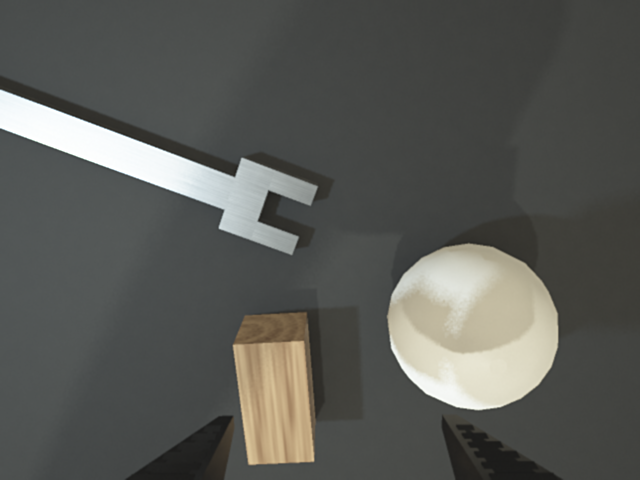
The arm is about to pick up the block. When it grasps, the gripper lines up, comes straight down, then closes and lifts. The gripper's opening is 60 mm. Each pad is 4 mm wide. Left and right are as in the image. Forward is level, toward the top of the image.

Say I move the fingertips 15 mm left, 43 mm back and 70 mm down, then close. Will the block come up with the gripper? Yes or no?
Yes

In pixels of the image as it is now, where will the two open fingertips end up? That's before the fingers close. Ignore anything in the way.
(237, 400) and (365, 400)
